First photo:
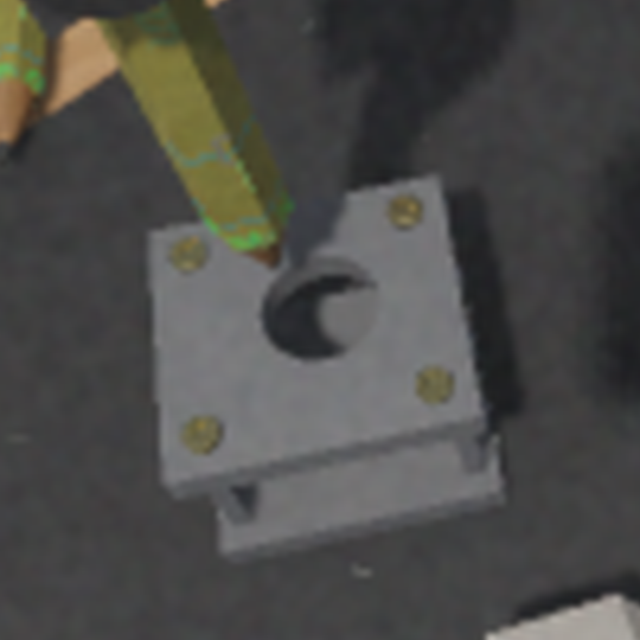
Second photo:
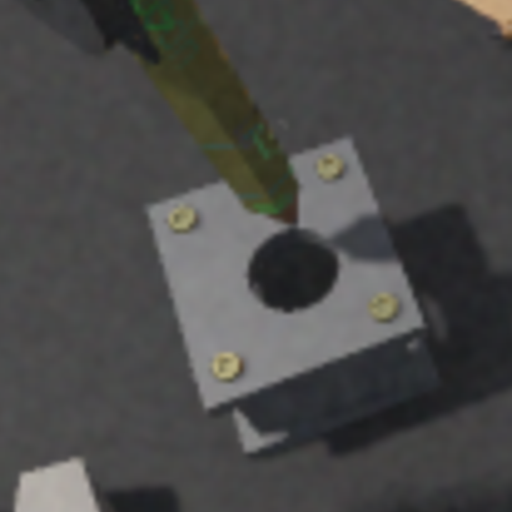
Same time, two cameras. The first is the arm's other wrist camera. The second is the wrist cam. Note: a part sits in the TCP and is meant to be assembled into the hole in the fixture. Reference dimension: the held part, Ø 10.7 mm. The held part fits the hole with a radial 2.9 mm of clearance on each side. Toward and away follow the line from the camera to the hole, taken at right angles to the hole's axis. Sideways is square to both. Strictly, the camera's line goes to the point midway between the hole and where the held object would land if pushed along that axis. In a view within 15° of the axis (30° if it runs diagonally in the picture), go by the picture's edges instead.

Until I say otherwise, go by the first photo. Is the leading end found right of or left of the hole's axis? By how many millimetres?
Left, 3 mm
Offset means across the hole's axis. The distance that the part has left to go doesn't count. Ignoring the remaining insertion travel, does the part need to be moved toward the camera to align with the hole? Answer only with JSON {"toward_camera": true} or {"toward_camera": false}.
{"toward_camera": true}
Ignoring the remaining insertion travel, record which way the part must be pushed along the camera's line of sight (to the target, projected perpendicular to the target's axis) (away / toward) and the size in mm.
Toward, 4 mm
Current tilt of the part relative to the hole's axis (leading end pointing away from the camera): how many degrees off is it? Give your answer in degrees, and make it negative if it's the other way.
+4.3
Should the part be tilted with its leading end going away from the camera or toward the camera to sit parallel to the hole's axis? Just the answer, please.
Toward
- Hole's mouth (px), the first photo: [320, 307]
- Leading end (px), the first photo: [275, 267]
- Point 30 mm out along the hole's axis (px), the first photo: [266, 187]
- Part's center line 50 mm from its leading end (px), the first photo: [169, 48]
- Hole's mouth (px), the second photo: [293, 269]
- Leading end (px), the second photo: [294, 225]
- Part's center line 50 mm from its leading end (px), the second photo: [189, 65]
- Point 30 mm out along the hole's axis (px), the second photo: [251, 186]
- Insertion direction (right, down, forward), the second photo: [0.01, 0.45, 0.89]
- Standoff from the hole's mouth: 8 mm
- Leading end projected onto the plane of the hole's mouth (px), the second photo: [303, 244]
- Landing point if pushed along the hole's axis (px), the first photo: [288, 294]
